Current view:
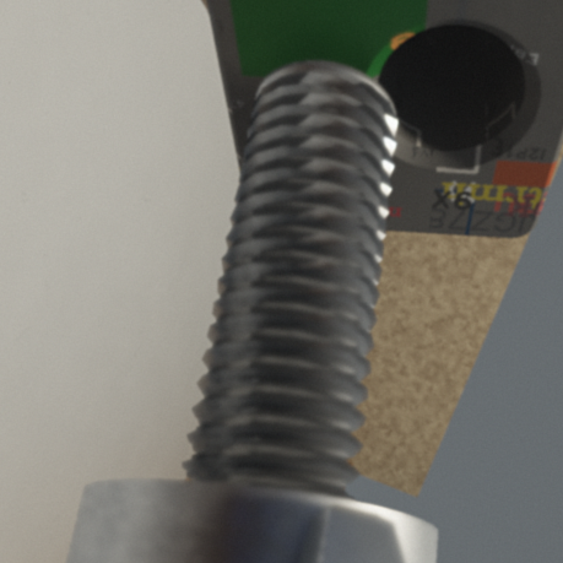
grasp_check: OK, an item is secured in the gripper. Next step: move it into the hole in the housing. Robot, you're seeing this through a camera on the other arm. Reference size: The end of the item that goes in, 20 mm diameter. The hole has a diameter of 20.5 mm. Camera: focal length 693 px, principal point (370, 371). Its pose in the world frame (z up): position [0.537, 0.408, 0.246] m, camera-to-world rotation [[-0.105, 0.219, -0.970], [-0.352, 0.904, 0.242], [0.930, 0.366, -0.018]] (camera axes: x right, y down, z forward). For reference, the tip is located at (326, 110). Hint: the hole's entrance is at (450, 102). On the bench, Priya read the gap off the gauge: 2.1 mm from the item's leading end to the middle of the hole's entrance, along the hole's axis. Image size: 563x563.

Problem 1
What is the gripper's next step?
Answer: Swing the item's rear end 10.7° nearer to the camera, pivoting on its tip. Move the item 0.017 m to the right and 0.001 m nearer to the camera. Then push it straight in.
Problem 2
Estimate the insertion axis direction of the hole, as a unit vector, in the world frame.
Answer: [-0.69, -0.68, -0.26]
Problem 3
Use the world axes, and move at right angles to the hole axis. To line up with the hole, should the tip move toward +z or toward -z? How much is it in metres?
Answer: +z, 0.016 m
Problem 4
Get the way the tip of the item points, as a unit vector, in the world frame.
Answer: [-0.54, -0.80, -0.26]
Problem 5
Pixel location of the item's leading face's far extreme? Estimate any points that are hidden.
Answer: (328, 152)
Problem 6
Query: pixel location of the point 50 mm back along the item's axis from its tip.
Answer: (272, 469)
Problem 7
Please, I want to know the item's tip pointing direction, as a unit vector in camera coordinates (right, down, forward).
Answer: [0.10, -0.94, 0.34]
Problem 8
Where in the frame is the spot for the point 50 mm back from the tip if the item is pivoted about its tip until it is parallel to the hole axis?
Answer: (277, 443)
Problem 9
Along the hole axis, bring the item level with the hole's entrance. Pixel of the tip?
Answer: (327, 101)
